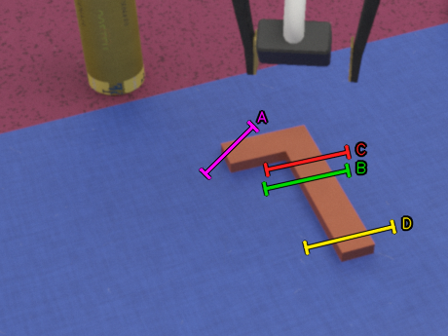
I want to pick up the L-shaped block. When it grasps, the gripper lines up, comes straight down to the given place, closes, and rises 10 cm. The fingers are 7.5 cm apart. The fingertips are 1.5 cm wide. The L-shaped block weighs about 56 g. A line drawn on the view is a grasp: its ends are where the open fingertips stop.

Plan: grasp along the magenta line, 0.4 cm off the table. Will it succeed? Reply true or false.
false
